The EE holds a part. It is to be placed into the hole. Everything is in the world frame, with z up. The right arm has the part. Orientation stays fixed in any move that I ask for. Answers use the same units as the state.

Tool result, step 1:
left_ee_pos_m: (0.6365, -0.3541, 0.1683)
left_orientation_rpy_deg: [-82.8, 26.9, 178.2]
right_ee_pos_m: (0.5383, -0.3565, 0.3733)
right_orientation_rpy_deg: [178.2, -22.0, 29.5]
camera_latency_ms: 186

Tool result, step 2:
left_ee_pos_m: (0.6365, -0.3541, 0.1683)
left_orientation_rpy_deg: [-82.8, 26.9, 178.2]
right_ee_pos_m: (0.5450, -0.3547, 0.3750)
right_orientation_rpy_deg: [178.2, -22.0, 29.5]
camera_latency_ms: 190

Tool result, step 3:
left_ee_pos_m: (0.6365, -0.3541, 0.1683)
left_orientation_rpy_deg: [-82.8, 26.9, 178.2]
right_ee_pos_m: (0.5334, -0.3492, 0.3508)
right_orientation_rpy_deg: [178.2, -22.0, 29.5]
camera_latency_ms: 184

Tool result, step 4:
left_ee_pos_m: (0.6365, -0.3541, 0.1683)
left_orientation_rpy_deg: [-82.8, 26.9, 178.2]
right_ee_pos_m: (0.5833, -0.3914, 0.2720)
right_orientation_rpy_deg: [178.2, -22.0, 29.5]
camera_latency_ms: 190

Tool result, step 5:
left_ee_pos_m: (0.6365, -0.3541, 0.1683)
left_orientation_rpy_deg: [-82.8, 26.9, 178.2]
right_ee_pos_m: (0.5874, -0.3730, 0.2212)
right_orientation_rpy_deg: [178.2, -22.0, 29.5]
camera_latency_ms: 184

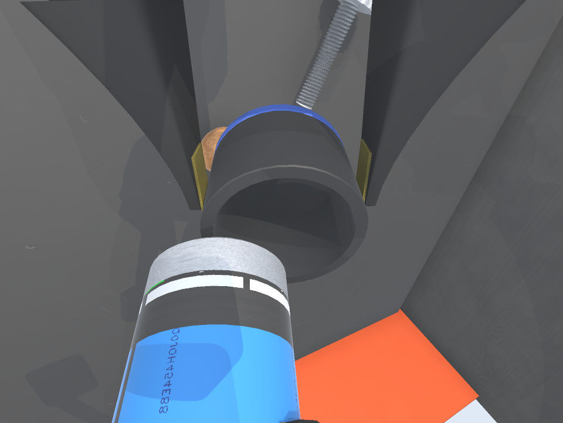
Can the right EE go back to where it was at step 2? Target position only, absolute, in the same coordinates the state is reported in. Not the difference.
(0.5450, -0.3547, 0.3750)

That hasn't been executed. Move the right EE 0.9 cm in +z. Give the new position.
(0.5874, -0.3730, 0.2302)
